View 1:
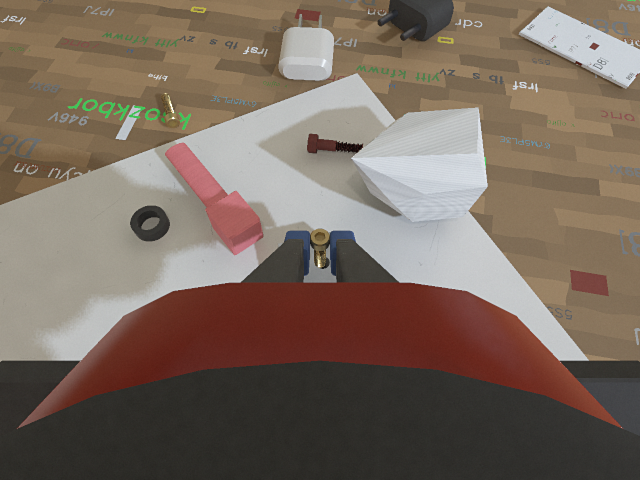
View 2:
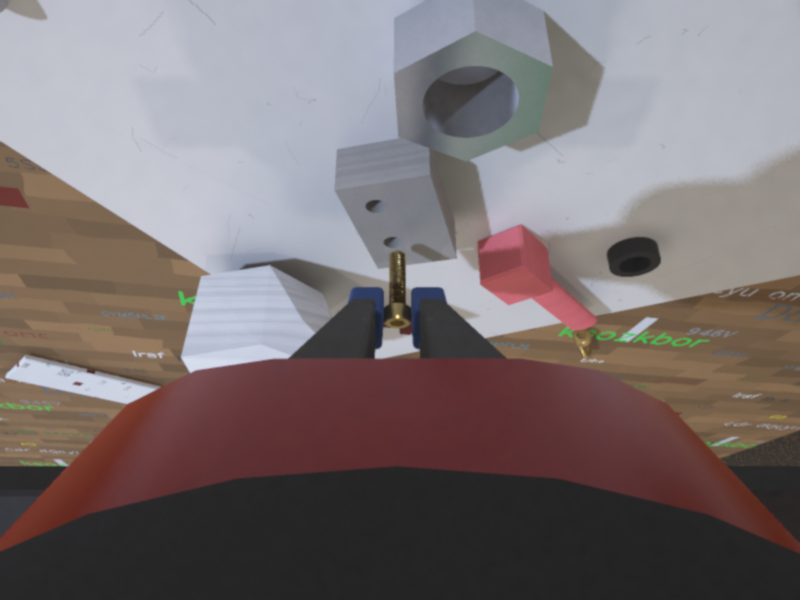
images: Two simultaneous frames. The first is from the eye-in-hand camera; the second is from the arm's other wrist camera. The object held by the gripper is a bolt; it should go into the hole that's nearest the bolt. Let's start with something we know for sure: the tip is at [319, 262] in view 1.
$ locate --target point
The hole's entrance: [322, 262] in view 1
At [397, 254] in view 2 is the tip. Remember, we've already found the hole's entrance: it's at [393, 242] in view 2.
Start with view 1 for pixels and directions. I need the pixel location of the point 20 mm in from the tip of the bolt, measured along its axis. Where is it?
[319, 239]

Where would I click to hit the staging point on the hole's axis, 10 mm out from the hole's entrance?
[322, 252]

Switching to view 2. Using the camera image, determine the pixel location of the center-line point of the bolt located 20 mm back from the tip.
[397, 315]

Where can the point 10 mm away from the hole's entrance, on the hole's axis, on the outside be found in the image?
[393, 270]

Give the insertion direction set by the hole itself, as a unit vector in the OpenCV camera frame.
[0.00, -0.89, 0.46]

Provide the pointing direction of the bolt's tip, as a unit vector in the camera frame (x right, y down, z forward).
[0.00, -0.89, 0.46]

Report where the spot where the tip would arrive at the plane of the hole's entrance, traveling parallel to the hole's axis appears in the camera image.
[397, 236]

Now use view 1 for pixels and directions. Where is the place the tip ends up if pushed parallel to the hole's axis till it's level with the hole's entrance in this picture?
[319, 268]

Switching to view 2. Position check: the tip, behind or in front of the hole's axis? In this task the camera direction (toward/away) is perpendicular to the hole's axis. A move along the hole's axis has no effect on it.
In front

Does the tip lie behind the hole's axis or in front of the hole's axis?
In front
